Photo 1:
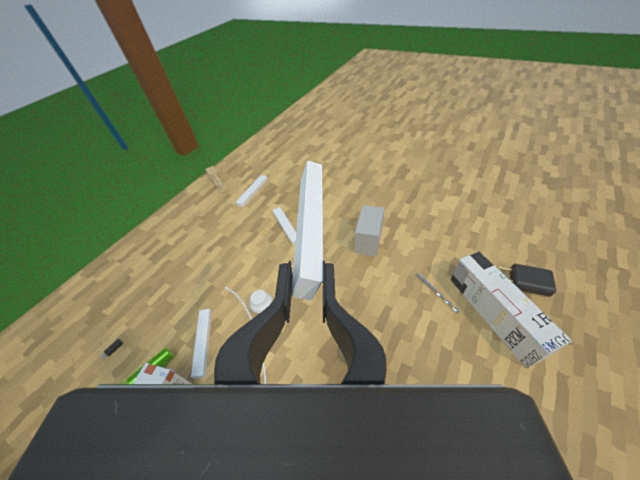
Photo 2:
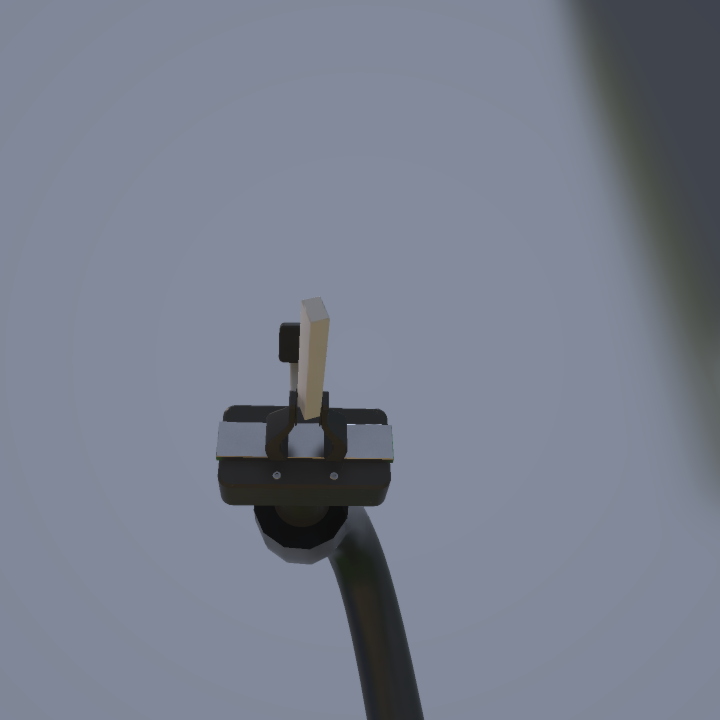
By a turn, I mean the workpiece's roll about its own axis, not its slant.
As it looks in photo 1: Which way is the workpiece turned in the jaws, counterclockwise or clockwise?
clockwise
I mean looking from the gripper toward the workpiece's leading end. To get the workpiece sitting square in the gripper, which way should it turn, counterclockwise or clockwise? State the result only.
counterclockwise
